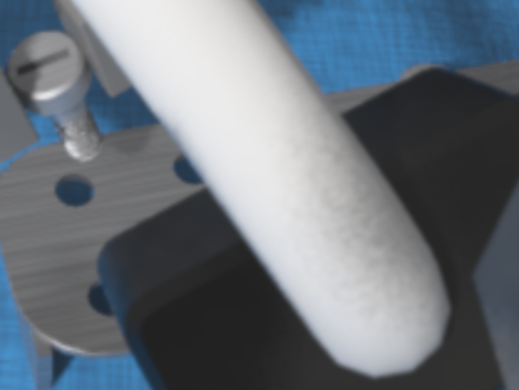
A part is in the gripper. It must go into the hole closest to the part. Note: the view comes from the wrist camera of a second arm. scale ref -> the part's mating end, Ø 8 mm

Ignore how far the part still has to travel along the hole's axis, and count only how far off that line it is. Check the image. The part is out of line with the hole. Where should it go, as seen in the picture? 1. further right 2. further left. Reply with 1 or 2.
2

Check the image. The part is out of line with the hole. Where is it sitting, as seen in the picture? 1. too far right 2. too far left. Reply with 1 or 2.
1

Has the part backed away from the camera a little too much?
No

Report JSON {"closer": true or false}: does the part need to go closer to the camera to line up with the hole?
{"closer": false}

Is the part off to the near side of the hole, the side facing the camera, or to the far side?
near

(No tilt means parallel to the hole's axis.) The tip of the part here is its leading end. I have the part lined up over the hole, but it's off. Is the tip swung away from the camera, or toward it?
Away from the camera.

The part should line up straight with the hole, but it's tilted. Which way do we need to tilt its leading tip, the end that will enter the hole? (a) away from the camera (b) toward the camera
b

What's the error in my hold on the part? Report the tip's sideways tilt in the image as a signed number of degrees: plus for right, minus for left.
17°

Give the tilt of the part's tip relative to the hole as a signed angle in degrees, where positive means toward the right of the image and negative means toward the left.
+17°
